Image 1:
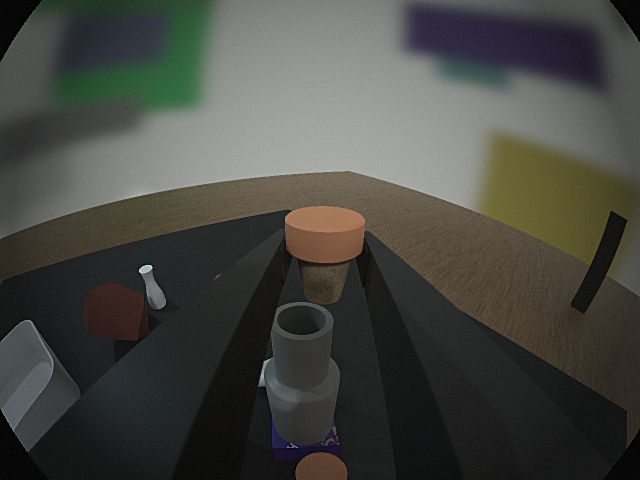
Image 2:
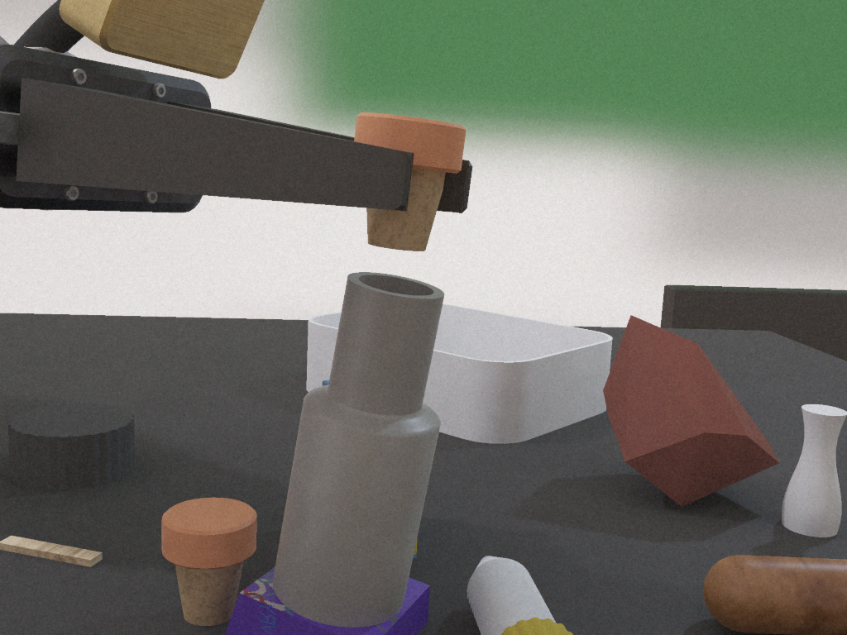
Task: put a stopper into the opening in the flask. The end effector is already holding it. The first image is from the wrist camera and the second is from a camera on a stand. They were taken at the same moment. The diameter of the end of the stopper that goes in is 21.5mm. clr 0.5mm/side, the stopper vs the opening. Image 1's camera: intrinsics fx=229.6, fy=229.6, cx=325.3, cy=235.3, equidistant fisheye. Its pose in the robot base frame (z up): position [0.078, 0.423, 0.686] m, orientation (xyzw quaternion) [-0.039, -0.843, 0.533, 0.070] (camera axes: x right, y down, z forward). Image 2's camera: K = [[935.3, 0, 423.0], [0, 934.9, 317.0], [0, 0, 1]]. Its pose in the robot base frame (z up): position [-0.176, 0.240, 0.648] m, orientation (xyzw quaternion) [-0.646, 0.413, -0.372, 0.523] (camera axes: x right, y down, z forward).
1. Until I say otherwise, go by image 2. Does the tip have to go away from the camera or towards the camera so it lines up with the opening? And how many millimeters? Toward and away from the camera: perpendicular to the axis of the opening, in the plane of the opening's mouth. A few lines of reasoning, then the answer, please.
Image 2: tip at (396, 246), opening at (396, 285)
Image 1: tip at (323, 292), opening at (301, 319)
Let g be the gap along the axis, d the offset away from image 2's camera, and s the offset to the right in image 2
s ≈ -1.9 mm
In image 2 it looks 10.5 mm out along the axis: 0.98 g + 0.2 d = 10.5
In image 1 it looks 9.4 mm across the axis (right is positive): -0.9 d - 0.44 s = 9.4
Solving: g = 12.7 mm, d = -9.5 mm
Answer: Away, 9.5 mm
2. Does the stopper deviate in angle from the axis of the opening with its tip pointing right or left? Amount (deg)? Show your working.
Tip at (396, 246)
30 mm back along its center line: (409, 138)
If it were straight, that would be at (416, 139)
The difference has a component of 7.1 px left
At about 3.66 px/mm, that's 7.1 / 3.66 = 1.9 mm
Its back end leans asin(1.9 / 30) = 4° that way, so its tip points right
Answer: Right, 4°
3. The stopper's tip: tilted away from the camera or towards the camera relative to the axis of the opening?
Towards
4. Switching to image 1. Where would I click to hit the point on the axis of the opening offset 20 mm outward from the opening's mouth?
(301, 280)
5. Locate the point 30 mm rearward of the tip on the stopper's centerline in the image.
(324, 228)
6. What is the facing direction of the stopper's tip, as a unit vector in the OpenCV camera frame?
[-0.03, 0.93, 0.37]
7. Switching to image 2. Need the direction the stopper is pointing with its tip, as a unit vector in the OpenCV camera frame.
[-0.12, 0.98, 0.16]
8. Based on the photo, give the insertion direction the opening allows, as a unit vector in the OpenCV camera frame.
[-0.19, 0.95, 0.23]
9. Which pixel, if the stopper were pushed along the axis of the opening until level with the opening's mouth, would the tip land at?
(388, 290)
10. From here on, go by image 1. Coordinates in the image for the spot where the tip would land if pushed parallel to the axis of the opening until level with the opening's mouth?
(321, 315)
